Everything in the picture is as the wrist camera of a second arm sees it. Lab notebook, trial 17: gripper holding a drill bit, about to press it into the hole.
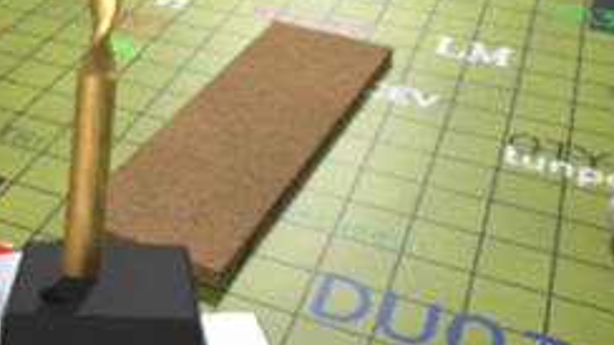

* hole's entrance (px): x=61, y=294
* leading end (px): x=80, y=273
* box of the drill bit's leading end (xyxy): [64, 267, 95, 280]
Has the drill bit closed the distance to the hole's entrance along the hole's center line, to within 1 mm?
yes
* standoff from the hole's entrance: 1 mm
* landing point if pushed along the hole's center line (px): x=80, y=278
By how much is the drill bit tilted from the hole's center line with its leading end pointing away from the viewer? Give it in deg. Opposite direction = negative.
3
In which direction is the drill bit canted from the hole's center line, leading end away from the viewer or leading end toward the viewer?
away
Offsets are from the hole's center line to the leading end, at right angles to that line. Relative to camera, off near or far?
Far
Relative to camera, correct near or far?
Near
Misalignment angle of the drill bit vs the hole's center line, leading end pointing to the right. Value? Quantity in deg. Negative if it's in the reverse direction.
-4
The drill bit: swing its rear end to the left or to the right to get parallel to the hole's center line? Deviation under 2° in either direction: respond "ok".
left
